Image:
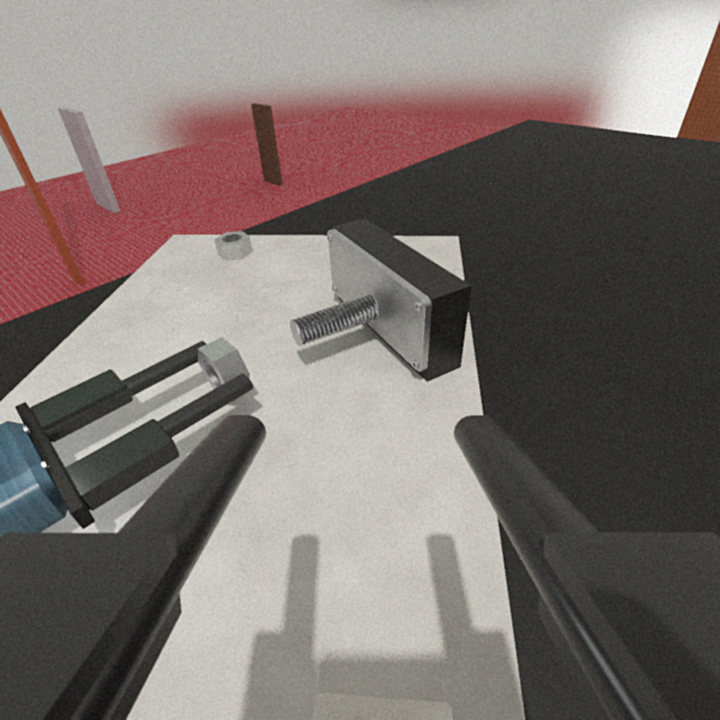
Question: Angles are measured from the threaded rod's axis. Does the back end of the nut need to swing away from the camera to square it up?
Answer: Yes

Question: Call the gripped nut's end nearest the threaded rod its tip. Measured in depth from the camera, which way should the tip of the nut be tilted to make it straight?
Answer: Toward the camera

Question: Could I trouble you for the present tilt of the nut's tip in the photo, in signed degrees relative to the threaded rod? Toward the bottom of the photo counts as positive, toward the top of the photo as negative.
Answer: -9°

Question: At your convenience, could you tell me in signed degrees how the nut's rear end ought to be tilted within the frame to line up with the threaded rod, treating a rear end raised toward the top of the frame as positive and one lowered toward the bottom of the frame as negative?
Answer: +9°

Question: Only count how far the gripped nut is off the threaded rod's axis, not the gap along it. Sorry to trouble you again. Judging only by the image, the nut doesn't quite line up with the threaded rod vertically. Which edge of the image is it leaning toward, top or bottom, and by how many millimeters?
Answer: Bottom, 5 mm
